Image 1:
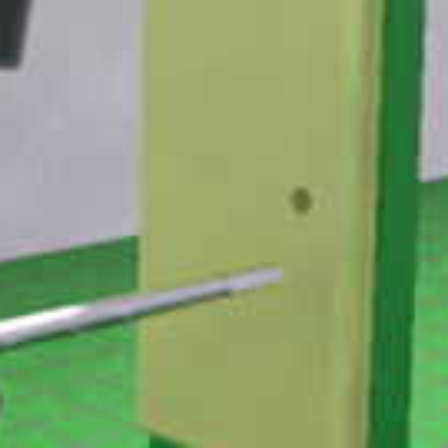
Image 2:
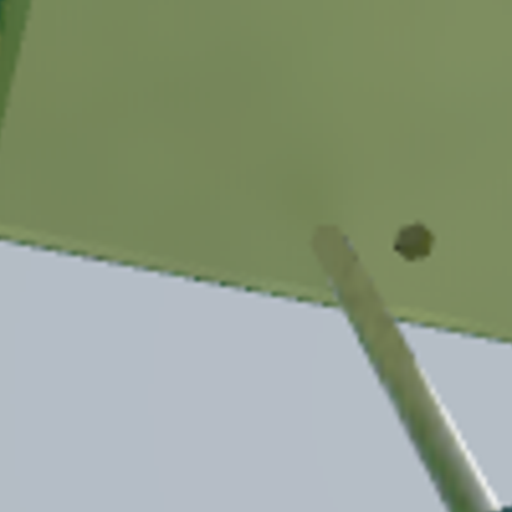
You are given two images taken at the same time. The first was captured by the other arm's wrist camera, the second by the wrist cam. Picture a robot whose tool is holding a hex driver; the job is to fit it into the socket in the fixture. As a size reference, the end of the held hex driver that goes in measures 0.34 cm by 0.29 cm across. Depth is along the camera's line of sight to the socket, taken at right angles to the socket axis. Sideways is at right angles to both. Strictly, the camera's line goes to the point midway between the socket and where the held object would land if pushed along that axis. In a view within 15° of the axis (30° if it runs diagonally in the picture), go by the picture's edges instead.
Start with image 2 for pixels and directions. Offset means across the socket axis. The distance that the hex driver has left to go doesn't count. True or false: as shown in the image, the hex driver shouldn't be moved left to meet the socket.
True
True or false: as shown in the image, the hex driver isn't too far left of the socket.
False
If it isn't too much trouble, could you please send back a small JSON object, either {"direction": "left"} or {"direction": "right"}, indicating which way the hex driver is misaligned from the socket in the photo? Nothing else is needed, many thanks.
{"direction": "left"}
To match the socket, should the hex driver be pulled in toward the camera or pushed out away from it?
Pushed out
